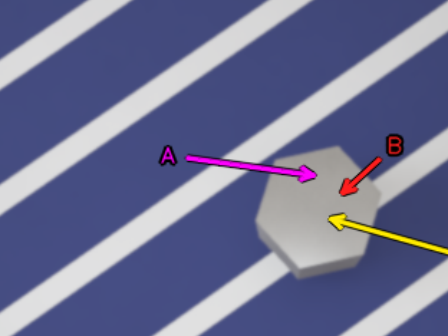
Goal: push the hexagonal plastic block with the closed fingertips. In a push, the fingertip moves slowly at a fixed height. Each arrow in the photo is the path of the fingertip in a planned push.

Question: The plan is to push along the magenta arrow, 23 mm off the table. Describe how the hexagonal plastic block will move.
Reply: It slides, and turns clockwise by about 35° (seen from above).
